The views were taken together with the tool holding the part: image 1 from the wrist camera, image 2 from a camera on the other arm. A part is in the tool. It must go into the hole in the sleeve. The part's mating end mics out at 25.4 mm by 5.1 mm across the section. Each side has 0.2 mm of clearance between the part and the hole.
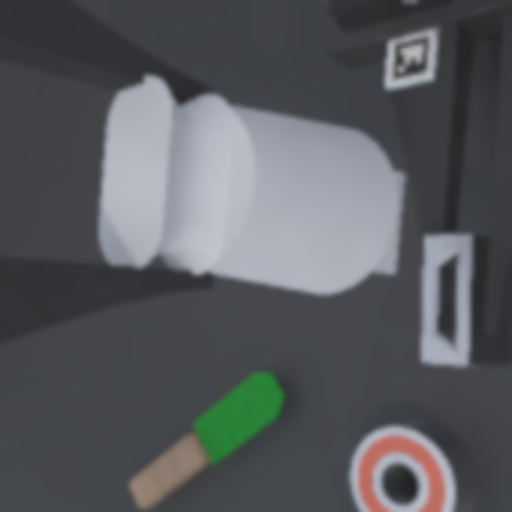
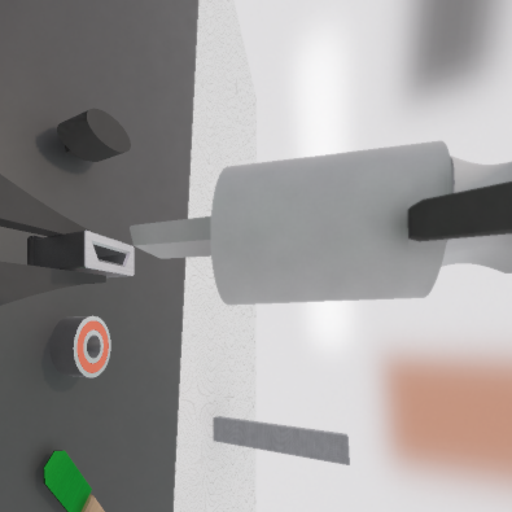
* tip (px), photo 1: [391, 224]
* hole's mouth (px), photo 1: [445, 299]
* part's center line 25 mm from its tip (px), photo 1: [331, 212]
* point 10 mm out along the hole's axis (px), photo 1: [427, 298]
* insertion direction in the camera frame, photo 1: [0.70, 0.03, 0.72]
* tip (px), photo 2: [147, 245]
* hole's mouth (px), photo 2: [112, 255]
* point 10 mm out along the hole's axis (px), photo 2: [133, 253]
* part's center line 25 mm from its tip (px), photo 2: [225, 239]
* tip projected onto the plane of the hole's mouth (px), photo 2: [85, 252]
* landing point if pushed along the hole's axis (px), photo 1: [440, 233]
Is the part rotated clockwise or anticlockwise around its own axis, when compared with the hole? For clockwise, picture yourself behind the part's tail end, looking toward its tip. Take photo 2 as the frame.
clockwise
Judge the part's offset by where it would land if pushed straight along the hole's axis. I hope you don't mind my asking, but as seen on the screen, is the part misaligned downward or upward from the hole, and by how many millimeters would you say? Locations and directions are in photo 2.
Upward, 2.3 mm
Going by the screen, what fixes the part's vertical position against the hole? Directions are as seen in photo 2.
Bring it lower
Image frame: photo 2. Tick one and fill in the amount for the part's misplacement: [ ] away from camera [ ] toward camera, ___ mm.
Toward camera, 18.4 mm
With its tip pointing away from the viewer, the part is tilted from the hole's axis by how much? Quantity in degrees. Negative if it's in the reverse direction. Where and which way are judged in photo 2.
1
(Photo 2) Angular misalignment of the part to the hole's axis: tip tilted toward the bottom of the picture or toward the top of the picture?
up
